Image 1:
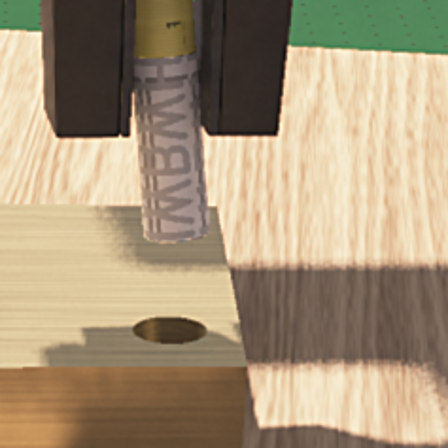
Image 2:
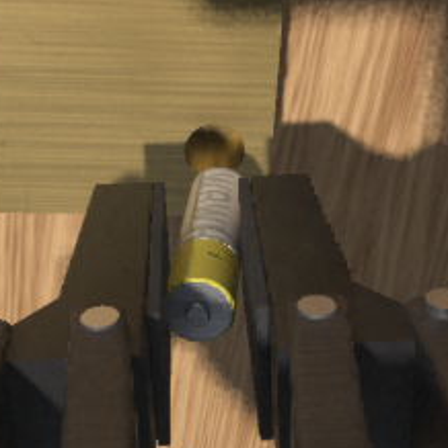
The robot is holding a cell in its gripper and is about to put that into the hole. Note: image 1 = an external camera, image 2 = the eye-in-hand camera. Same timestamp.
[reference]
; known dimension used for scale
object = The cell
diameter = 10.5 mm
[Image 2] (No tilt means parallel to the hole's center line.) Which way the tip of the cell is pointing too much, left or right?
It points too much to the right.
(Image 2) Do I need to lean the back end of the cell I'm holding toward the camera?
No.
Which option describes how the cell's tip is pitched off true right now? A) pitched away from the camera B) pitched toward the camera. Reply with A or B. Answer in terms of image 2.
A
